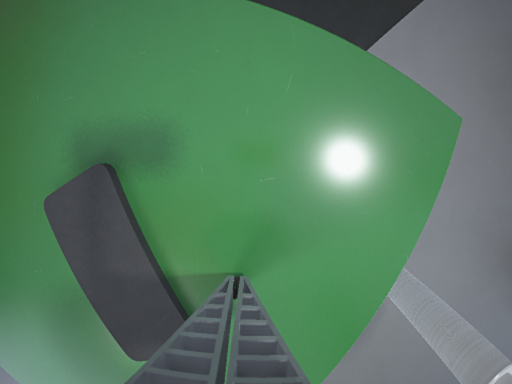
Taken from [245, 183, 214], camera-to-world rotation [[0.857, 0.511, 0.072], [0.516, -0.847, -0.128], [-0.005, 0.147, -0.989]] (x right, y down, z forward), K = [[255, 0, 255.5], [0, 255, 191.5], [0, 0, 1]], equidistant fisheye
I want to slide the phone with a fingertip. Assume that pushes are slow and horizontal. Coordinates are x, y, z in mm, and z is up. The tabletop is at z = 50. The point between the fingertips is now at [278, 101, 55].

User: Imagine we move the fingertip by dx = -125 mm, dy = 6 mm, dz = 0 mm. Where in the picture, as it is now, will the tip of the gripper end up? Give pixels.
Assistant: [95, 183]

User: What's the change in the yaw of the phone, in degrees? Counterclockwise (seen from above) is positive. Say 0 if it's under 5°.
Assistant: 14
